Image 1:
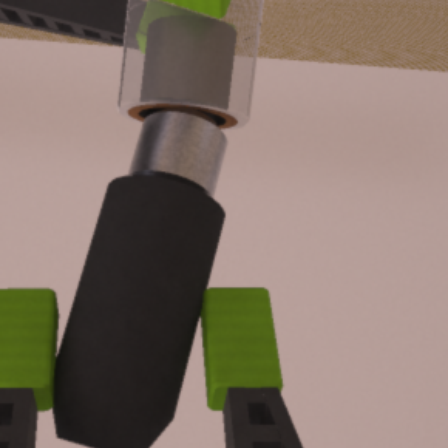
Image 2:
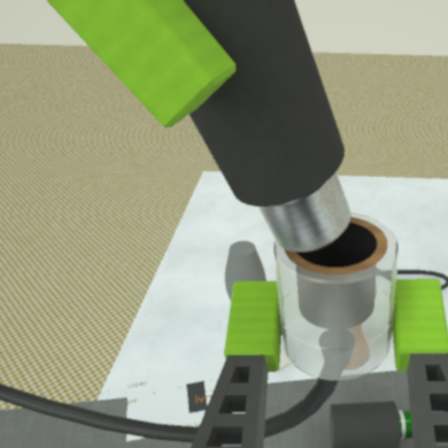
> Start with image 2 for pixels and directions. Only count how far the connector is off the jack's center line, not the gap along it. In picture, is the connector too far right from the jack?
No
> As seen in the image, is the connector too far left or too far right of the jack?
Too far left
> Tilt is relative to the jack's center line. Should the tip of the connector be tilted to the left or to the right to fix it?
The tip should be tilted to the left.
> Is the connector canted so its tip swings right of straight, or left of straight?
Right
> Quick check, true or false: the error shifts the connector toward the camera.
False
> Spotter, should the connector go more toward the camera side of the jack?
Yes
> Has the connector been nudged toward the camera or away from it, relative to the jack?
Away from it
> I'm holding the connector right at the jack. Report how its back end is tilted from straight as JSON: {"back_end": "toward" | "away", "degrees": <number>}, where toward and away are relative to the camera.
{"back_end": "toward", "degrees": 7}
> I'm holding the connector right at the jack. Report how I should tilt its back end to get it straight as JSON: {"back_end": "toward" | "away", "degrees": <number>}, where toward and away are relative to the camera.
{"back_end": "away", "degrees": 7}
